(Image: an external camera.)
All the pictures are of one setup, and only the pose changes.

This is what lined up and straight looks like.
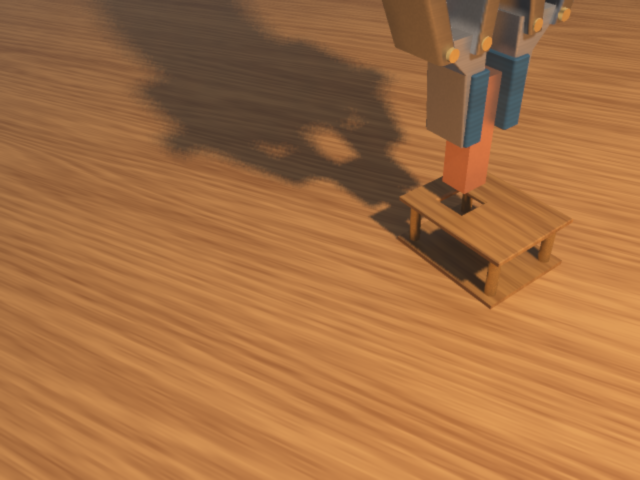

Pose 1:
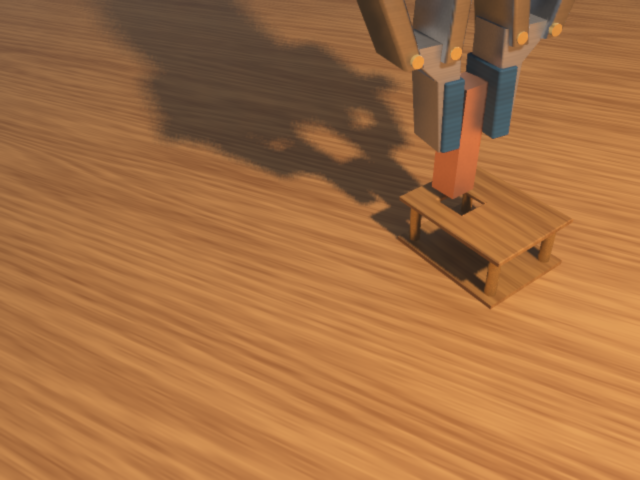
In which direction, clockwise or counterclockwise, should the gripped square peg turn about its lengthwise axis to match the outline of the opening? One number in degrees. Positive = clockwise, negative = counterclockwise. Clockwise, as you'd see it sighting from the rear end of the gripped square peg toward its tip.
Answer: +1
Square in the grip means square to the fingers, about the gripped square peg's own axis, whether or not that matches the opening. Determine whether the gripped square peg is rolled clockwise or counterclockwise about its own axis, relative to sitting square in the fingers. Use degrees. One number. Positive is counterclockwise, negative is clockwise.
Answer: +13
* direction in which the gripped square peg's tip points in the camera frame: [0.03, 0.79, 0.61]

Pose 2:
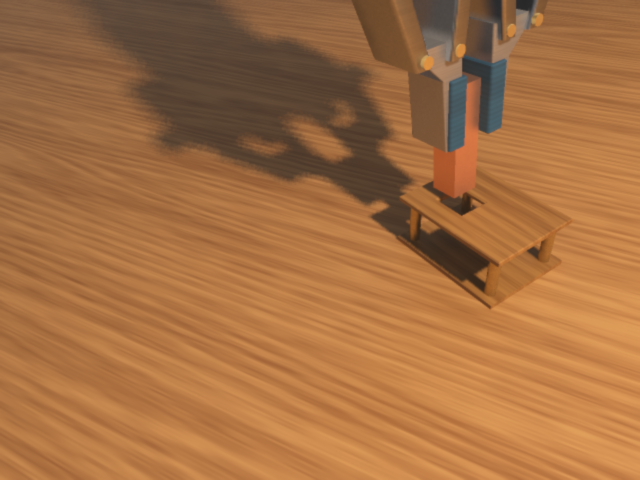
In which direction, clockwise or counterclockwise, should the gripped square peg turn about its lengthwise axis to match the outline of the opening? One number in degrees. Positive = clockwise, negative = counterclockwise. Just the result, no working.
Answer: 0
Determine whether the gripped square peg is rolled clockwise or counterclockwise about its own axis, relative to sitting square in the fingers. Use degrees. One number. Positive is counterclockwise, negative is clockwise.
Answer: 0
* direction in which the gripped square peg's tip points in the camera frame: [0.11, 0.80, 0.59]

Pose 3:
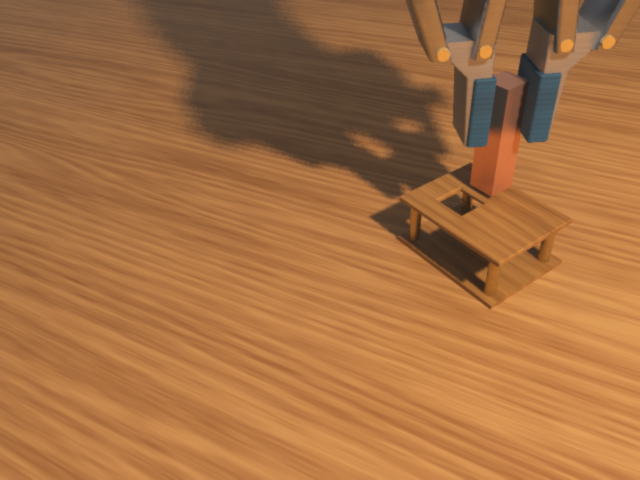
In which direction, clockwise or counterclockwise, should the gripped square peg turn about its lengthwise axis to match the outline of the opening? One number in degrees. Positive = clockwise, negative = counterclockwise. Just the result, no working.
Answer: 0
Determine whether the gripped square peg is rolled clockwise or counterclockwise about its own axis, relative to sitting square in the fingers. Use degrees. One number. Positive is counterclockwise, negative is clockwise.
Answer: +31
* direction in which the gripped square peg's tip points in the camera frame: [0.05, 0.78, 0.63]

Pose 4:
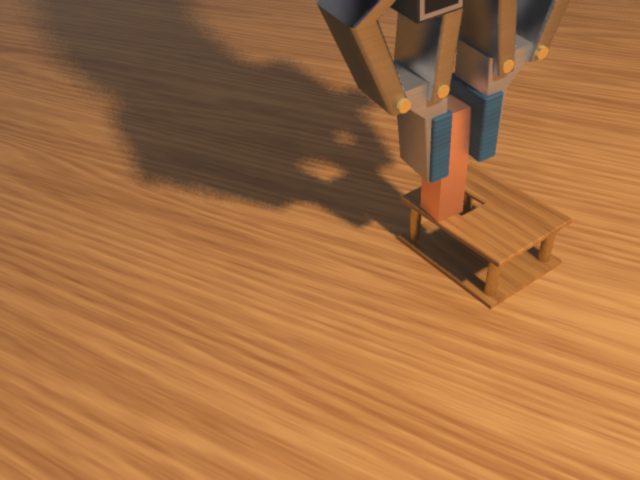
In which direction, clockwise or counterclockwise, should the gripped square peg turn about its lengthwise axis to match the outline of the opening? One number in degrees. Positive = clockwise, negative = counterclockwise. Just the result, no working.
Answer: -7
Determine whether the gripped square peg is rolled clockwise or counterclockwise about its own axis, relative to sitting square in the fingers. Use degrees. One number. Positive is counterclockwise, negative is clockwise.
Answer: +1
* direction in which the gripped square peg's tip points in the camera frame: [0.07, 0.77, 0.64]

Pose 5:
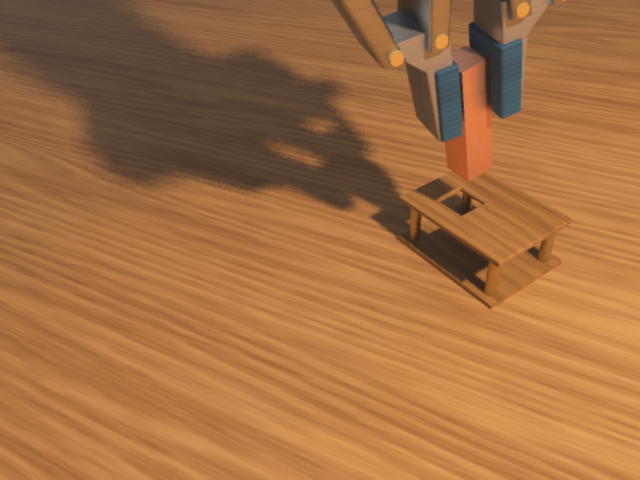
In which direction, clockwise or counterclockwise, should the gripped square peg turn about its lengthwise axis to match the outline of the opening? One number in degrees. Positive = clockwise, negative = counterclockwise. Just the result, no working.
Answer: -4
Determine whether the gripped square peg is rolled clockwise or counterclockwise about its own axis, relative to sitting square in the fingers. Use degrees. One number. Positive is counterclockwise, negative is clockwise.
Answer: +13
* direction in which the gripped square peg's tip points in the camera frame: [0.22, 0.68, 0.70]

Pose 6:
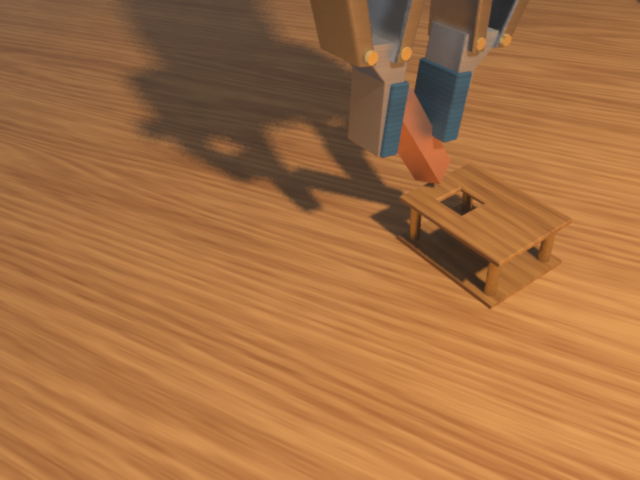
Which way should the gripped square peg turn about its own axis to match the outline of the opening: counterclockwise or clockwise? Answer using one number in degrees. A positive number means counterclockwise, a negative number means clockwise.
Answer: -21
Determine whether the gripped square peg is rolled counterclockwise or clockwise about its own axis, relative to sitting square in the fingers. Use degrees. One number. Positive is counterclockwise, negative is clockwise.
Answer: +22
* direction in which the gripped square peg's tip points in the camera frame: [0.46, 0.46, 0.76]

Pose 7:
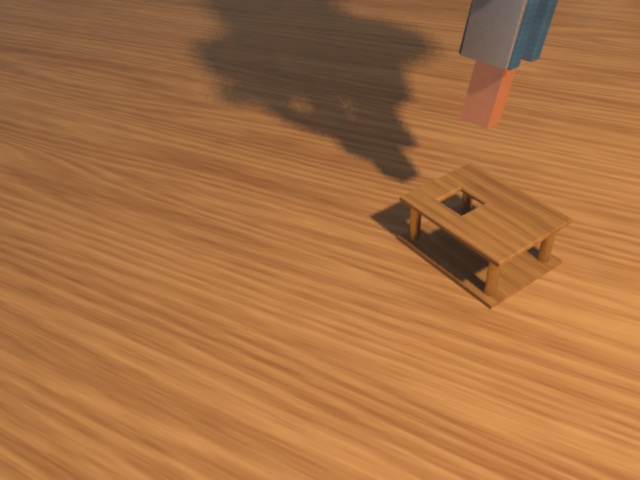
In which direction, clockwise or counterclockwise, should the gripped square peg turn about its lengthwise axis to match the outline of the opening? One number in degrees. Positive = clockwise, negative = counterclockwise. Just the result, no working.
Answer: +16
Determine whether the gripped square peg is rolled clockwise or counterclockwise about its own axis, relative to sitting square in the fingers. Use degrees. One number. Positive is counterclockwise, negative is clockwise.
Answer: 0
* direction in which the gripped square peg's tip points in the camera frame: [-0.13, 0.84, 0.53]
